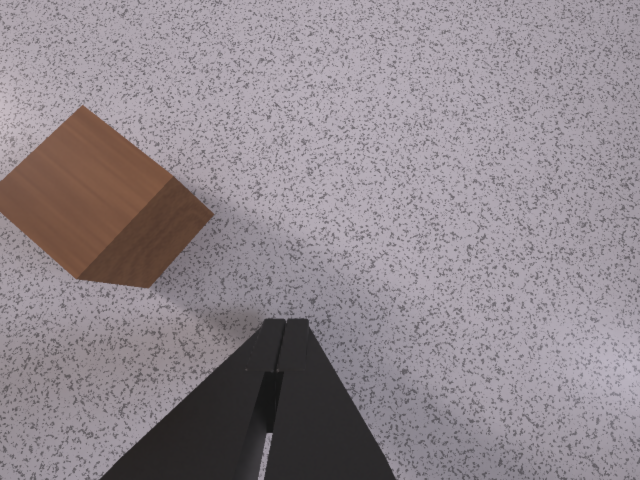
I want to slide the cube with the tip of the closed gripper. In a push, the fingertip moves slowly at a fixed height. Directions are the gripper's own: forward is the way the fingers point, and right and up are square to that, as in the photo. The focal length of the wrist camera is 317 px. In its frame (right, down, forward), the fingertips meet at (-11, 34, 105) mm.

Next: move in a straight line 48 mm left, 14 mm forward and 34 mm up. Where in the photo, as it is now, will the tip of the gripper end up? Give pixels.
(155, 235)

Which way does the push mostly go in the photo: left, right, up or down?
left

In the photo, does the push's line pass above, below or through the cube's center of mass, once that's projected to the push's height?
Through it

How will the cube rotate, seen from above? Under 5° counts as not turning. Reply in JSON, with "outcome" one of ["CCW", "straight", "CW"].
{"outcome": "straight"}
